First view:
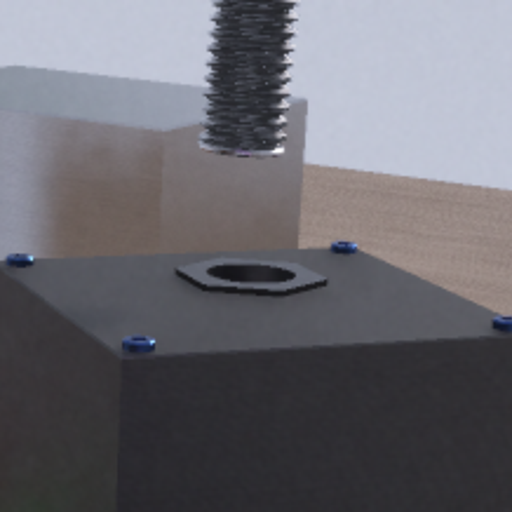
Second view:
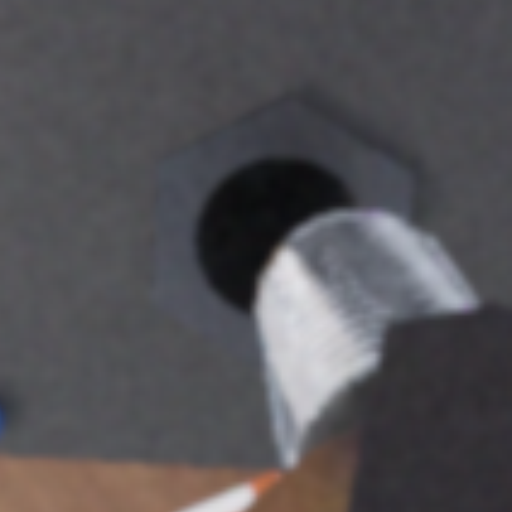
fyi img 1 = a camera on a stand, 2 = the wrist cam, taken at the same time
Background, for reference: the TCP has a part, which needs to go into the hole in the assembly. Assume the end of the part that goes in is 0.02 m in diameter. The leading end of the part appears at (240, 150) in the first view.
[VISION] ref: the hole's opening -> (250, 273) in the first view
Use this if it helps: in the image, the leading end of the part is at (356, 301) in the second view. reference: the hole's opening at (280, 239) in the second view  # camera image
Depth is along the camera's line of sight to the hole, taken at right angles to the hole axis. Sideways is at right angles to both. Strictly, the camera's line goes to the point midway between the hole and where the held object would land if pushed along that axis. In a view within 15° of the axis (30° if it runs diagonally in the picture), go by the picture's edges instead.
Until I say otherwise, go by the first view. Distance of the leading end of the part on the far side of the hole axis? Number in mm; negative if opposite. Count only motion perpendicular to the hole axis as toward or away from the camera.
-3
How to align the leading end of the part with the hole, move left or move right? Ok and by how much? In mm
right, 4 mm
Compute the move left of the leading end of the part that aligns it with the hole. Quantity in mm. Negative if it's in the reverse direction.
-4
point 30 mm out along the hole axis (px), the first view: (259, 140)
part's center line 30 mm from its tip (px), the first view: (254, 10)
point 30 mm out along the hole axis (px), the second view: (308, 319)
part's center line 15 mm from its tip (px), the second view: (374, 348)
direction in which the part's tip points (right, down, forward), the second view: [0.08, -0.24, 0.97]
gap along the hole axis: 28 mm
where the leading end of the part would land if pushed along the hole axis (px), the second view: (322, 229)
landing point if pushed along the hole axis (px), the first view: (233, 275)
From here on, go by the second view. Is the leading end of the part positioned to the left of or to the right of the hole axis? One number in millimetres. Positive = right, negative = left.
5
